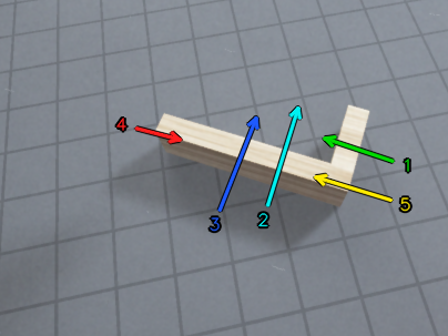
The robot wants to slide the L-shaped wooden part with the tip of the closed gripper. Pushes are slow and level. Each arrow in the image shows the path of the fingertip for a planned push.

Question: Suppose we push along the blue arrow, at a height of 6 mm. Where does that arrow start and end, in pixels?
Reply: From (219, 210) to (256, 118)

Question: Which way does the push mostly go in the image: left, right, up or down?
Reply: up

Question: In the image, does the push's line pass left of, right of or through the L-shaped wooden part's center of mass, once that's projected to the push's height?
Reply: Left of it

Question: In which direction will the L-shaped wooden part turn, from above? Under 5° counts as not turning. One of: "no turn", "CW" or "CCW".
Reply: CW
